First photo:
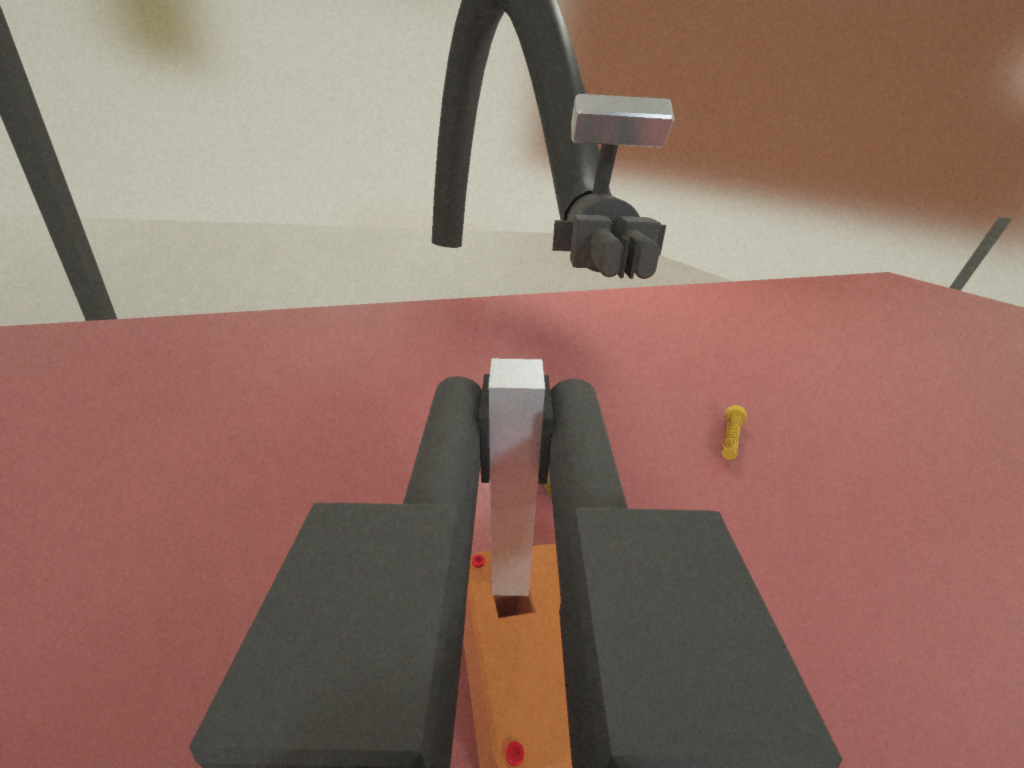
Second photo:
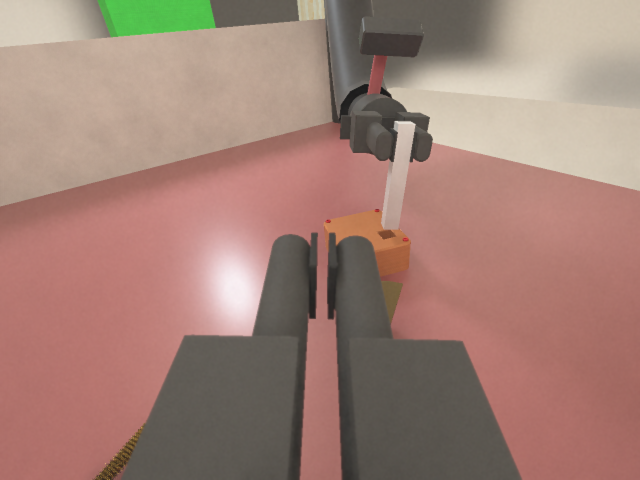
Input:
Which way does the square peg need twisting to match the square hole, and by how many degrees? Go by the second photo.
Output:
Counterclockwise, 14.0°
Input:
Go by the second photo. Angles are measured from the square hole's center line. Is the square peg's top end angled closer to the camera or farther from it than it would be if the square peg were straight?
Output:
It's angled farther from the camera.
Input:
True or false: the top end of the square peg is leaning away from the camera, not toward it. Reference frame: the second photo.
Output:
True
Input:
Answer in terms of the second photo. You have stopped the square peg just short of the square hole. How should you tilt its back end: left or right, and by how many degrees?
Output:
Left, 6.0°
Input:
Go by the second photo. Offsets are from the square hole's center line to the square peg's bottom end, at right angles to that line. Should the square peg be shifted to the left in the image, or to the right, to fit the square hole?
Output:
It should be shifted to the left.
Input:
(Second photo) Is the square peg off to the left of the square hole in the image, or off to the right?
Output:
It's off to the right.
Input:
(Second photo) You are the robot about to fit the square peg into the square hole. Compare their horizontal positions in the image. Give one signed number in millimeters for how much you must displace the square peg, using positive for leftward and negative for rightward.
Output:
+2.0 mm
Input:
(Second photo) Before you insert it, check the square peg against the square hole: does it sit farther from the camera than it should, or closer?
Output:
Closer
